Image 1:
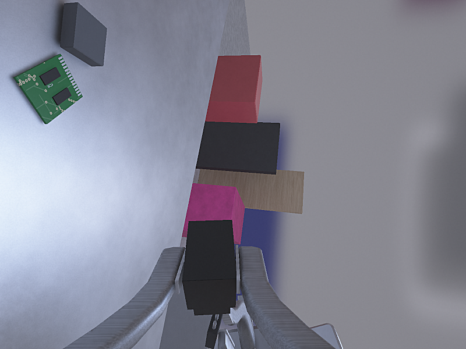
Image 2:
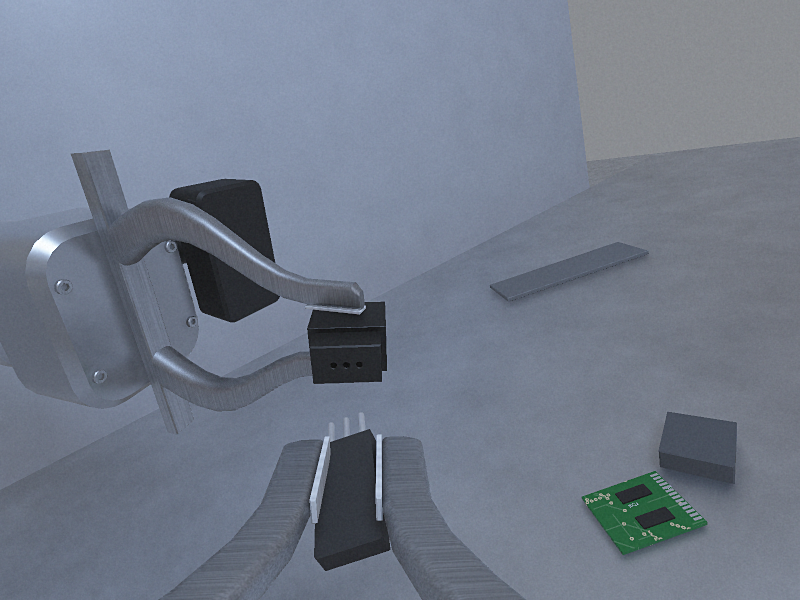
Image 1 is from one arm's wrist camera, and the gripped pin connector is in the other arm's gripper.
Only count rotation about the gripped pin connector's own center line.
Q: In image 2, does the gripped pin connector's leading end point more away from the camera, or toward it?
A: away
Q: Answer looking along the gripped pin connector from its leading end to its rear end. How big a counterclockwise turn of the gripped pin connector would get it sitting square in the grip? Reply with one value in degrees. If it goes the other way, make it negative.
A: 17.3
